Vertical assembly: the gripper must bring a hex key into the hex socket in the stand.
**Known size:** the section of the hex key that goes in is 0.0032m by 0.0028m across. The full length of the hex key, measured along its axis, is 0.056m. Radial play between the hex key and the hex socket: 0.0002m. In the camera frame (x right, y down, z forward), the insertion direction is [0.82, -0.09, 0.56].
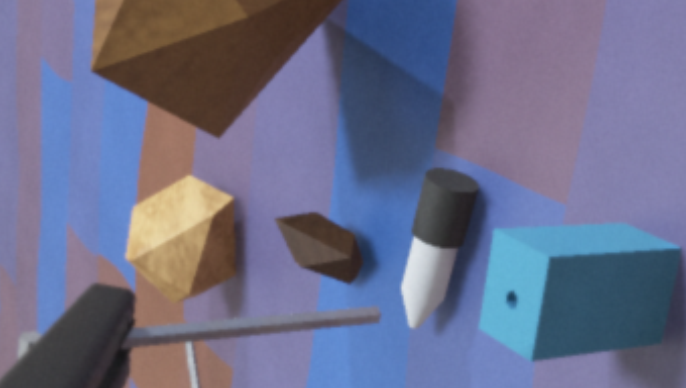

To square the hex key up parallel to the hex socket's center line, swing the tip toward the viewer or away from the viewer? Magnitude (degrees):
0°
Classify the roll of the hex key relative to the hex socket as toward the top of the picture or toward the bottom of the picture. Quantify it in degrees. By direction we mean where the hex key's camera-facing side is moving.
Unclear from this view: probably between 1° up and 42° down. A closer look or another angle would help.
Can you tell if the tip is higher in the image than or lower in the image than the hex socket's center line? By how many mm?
0.4 mm lower
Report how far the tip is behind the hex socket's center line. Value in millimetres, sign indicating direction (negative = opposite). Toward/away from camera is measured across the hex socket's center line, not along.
-0.6
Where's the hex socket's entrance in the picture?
(511, 299)
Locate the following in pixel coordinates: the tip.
(376, 314)
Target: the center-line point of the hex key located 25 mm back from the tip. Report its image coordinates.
(234, 328)
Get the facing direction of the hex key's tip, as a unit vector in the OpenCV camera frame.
[0.82, -0.09, 0.56]
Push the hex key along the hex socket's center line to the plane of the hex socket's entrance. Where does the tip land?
(514, 301)
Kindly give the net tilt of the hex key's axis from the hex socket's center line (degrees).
0
